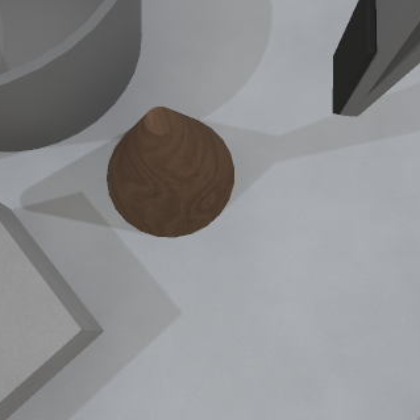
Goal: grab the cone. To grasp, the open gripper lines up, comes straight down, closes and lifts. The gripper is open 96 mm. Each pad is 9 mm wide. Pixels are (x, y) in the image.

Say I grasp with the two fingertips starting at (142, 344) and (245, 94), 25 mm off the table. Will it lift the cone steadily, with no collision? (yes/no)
no
